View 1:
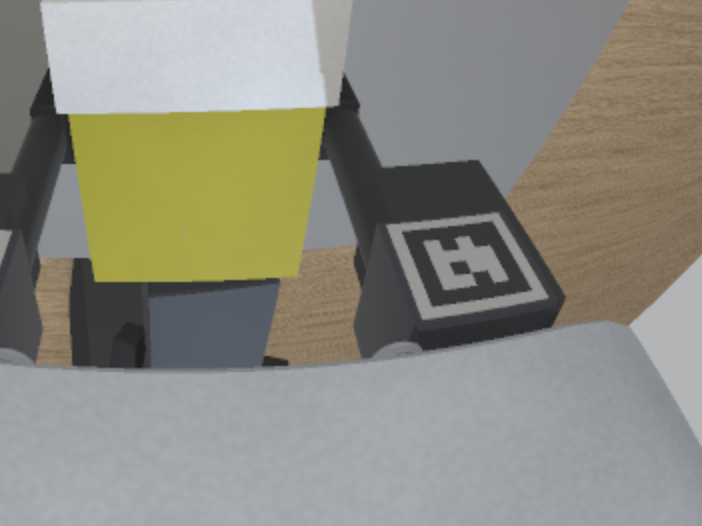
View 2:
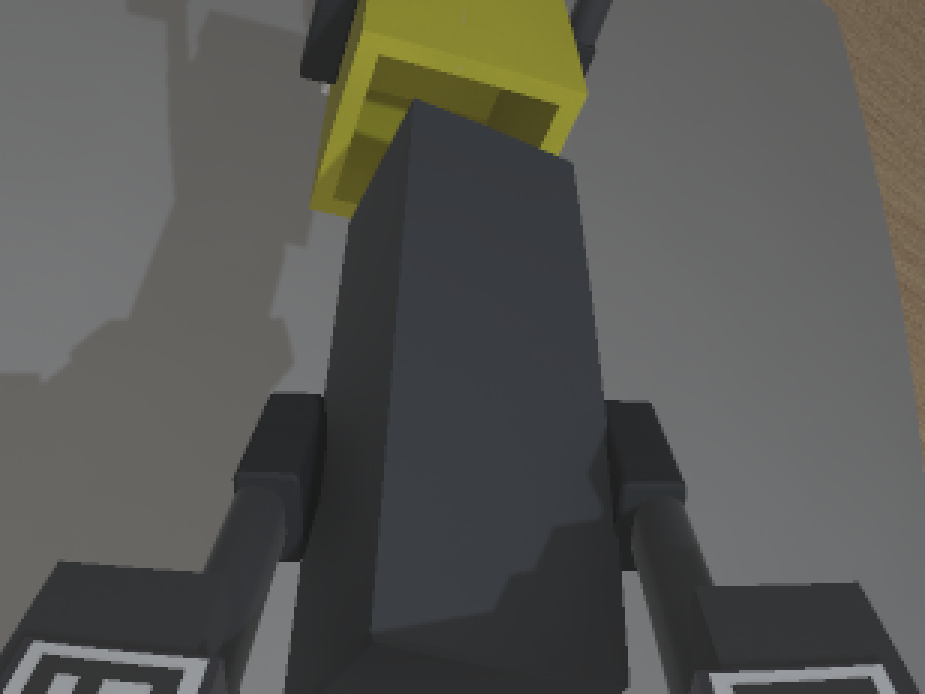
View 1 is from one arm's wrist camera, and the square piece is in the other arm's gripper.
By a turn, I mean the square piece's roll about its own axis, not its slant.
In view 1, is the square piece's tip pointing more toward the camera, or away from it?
toward

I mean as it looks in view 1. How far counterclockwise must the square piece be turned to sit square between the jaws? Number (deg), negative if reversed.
-25
